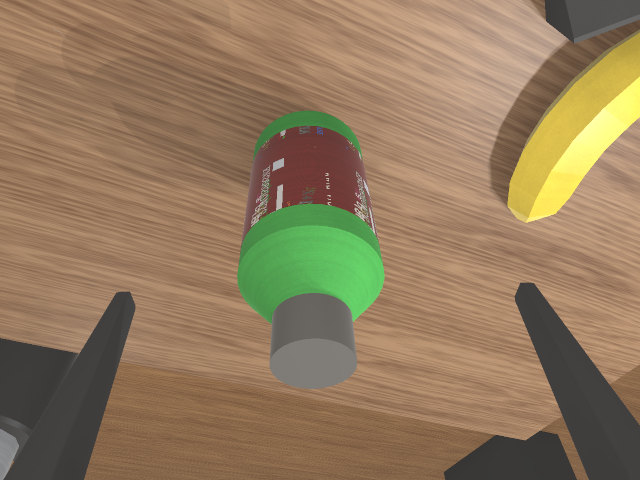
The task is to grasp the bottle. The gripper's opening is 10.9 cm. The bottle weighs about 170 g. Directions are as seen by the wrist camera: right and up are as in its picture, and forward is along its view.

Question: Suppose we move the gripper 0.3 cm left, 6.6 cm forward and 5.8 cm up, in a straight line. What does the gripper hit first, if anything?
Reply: The bottle

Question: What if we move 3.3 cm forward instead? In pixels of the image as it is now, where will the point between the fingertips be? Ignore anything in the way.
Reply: [325, 283]

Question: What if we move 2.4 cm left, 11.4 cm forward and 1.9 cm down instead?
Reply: [278, 304]

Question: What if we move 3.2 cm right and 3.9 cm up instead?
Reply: [440, 154]

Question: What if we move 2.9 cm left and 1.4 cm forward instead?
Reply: [232, 289]

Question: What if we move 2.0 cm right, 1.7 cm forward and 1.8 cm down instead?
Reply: [389, 344]

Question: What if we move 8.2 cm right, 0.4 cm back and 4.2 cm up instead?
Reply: [624, 143]

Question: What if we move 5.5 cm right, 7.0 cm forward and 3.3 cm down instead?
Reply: [450, 351]

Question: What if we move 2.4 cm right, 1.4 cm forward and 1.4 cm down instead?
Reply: [401, 333]
